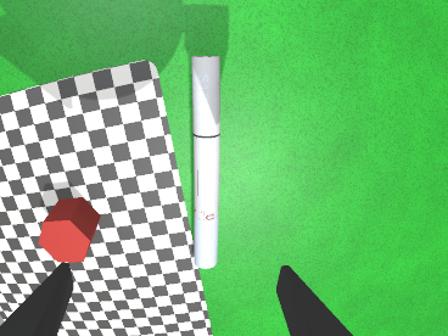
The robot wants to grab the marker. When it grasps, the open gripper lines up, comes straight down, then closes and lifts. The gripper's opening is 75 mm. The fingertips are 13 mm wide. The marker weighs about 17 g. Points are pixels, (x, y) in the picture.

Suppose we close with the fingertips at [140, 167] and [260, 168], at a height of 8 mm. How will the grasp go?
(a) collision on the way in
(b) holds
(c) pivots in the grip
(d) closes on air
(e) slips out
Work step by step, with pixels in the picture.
Way in: clear.
The fingers overlap it by 8 mm from their tips.
Width at the pads: 15 mm
Once gripped, the pads press on it about 5° from head-on.
Weight: about 17 g
Center of mass: [206, 172], 3 mm horizontally from the middle of where it's gripped
The pads can hold that.
Answer: b
